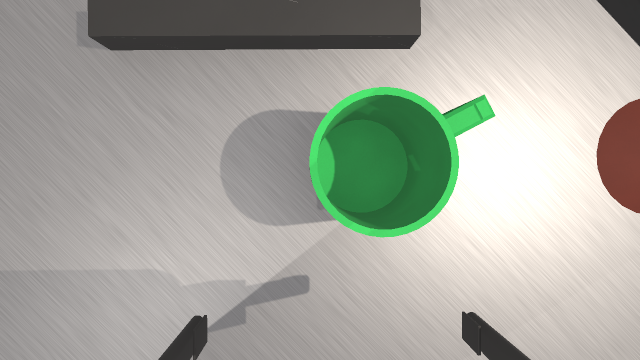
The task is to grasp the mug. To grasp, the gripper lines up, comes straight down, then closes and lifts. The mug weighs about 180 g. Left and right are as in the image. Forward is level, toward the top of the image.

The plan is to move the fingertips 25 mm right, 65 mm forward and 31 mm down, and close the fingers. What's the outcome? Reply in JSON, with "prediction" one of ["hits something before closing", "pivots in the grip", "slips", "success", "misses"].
{"prediction": "success"}

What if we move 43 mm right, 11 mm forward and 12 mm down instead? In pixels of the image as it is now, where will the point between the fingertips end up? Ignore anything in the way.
(433, 290)

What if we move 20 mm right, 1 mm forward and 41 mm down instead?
(370, 293)

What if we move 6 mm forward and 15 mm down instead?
(333, 299)

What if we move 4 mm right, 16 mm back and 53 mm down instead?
(335, 318)
